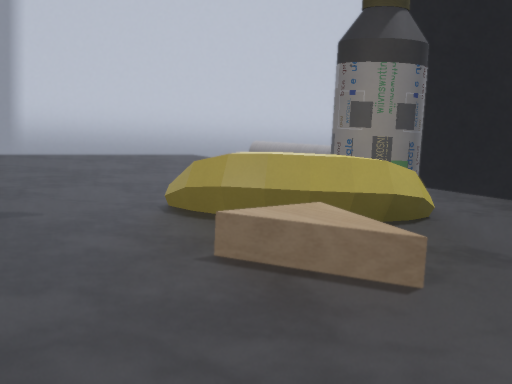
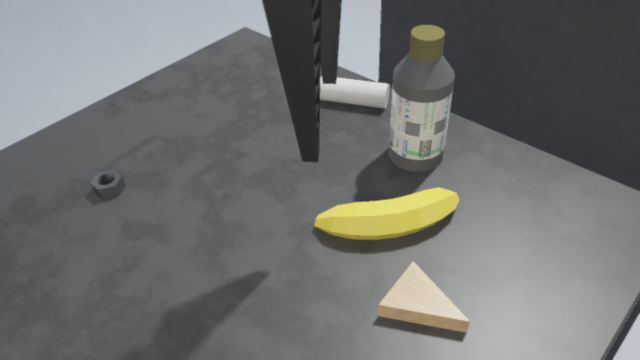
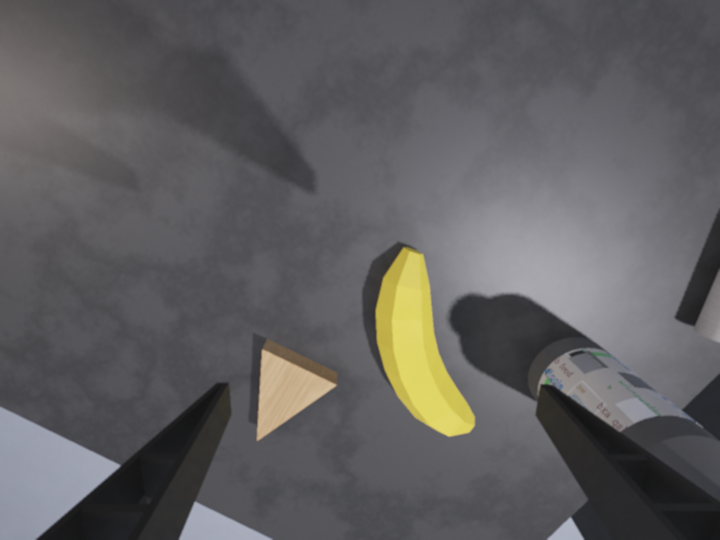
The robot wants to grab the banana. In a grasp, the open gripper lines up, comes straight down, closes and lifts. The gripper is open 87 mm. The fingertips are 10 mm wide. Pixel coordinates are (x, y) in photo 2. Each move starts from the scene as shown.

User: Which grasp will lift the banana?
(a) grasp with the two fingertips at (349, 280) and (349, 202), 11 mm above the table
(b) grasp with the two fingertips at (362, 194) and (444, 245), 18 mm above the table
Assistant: (a)
